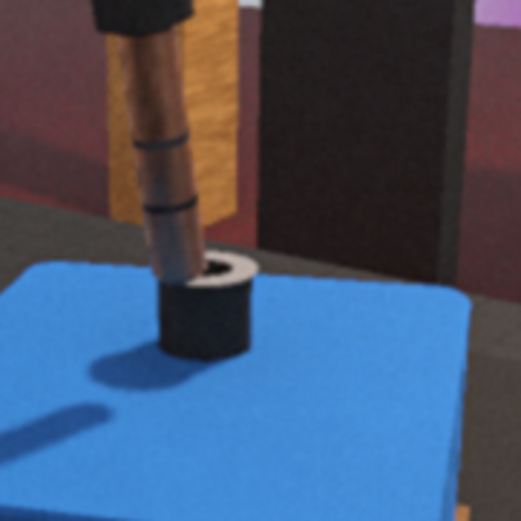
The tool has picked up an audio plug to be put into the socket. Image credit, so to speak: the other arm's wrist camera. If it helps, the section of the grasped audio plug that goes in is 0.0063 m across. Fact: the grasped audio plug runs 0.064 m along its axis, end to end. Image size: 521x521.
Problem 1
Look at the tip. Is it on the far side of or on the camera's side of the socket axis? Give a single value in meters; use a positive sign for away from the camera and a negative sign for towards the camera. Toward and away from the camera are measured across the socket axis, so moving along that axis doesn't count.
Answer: -0.010
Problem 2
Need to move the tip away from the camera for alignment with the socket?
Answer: Yes
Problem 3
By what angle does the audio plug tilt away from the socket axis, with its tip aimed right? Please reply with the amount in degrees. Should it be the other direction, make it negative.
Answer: 7
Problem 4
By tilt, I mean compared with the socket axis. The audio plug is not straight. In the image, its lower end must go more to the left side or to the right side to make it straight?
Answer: left
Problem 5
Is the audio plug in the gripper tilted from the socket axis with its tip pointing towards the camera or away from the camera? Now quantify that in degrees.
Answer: Away, 6°
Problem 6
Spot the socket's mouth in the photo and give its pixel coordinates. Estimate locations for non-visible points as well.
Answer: (204, 268)
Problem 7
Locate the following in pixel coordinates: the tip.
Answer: (180, 276)
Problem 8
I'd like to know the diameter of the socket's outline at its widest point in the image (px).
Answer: 58 px
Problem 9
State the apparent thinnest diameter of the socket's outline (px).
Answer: 18 px
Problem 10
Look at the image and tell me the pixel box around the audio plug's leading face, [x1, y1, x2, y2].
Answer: [161, 268, 199, 284]
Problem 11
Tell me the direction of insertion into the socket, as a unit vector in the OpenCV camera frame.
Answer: [0.05, 0.94, 0.35]
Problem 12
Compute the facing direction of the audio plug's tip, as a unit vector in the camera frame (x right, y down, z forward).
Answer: [0.18, 0.89, 0.42]
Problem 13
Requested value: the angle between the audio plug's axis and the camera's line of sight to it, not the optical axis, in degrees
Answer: 66°
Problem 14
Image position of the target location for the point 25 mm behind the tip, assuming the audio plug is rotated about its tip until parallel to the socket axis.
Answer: (179, 58)
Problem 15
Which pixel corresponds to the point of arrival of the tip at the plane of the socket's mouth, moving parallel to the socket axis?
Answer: (180, 295)
